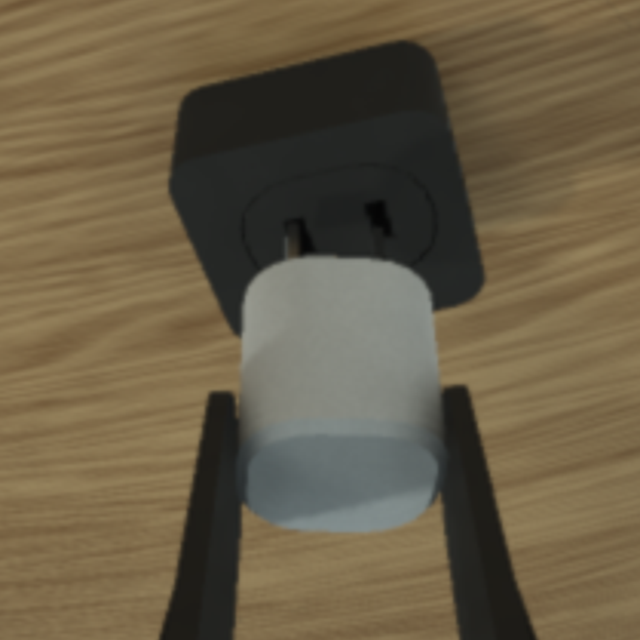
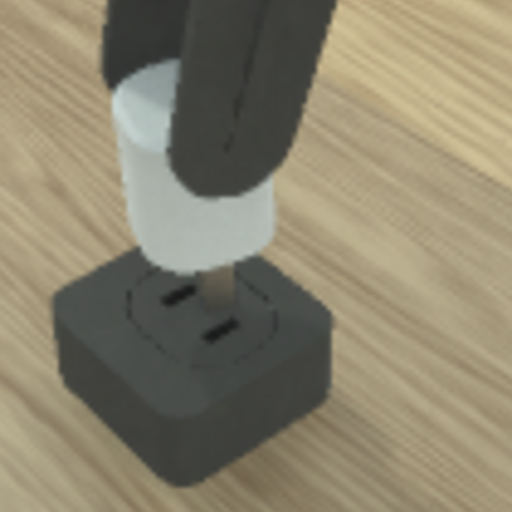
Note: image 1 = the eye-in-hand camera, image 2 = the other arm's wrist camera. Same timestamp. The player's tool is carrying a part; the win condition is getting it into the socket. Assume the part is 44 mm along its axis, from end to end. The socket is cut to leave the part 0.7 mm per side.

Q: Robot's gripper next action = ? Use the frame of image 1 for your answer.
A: Swing the part's rear end 3° toward the viewer, pivoting on its tip. Twist it 19° anticlockwise, as seen from its rear end. Shift the part 1.0 mm to the right and 2.4 mm away from the viewer. Then guide it straight in.
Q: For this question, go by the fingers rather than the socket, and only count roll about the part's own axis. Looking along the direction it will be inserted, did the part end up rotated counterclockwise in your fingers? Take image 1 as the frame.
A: No
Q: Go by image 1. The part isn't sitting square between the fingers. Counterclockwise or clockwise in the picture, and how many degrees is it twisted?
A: Clockwise, 6°
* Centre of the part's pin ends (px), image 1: (333, 238)
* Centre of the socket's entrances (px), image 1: (339, 230)
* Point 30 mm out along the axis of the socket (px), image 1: (348, 375)
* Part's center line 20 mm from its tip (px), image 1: (336, 339)
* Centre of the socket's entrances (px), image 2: (200, 311)
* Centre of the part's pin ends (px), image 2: (208, 287)
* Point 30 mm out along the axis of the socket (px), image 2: (195, 189)
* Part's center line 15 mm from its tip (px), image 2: (202, 227)
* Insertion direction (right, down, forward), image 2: [0.04, 0.74, 0.67]
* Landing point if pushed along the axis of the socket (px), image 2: (209, 304)
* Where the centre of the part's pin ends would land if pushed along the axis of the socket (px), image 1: (332, 219)
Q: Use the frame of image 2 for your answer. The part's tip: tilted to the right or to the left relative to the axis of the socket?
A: Right
